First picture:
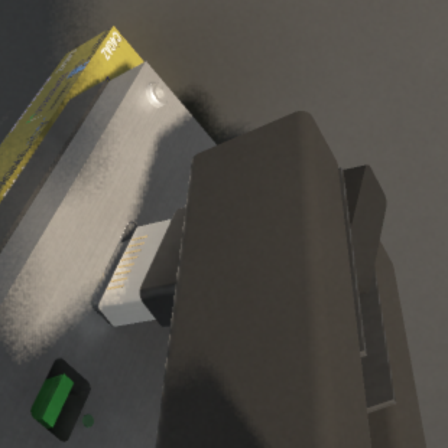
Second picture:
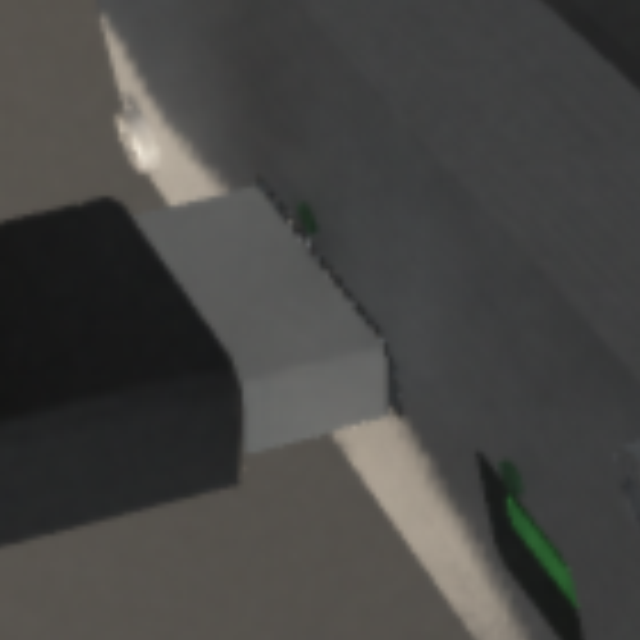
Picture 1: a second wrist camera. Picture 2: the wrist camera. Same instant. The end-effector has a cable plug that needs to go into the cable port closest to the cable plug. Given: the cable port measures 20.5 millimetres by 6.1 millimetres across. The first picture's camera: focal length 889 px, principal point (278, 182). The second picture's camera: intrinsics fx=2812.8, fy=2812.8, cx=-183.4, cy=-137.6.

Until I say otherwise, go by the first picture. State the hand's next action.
Tilt the cable plug's rear end 8 degrees toward the top of the picture and 4 degrees to the near side, pivoting on its tip. Move the cable plug 1 mm toward the top of the picture. Then slide it straight in.
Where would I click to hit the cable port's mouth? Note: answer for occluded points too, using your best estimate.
(122, 271)
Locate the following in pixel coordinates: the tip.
(125, 275)
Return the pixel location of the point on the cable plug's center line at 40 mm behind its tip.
(330, 233)
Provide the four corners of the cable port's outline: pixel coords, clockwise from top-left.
(131, 220), (152, 242), (113, 326), (89, 303)
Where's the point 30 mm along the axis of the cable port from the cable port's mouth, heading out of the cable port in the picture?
(256, 219)
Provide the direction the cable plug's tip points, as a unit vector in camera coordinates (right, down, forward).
[-0.87, 0.21, 0.45]
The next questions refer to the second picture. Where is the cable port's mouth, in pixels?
(327, 293)
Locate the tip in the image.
(321, 296)
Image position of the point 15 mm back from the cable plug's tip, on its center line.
(92, 353)
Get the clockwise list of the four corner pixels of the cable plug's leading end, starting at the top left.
(256, 180), (388, 345), (391, 422), (260, 251)
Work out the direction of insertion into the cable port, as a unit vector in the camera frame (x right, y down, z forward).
[0.94, -0.34, 0.10]
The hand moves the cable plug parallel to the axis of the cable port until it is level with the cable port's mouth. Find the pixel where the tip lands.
(330, 292)
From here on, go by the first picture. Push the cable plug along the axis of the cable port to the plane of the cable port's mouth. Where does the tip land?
(123, 276)
